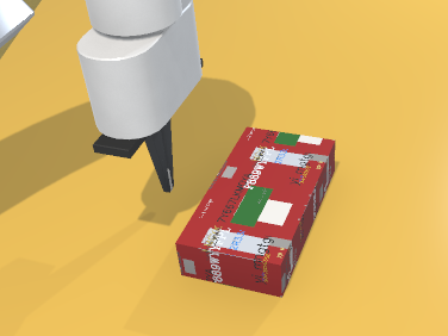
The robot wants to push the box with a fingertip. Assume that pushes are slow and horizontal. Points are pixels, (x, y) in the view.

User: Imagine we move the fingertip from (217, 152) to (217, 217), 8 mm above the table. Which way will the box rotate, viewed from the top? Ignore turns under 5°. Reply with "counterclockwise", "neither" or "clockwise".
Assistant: counterclockwise

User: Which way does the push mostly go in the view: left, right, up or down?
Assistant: down
